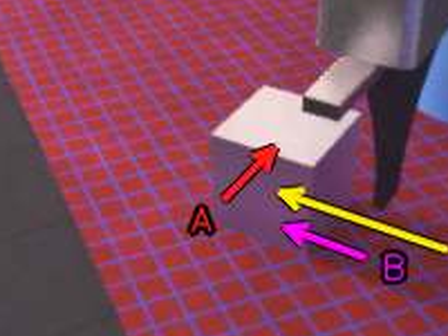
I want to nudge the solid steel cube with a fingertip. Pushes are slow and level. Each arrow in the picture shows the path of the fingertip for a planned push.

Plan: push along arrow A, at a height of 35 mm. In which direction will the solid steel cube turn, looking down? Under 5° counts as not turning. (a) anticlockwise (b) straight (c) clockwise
b
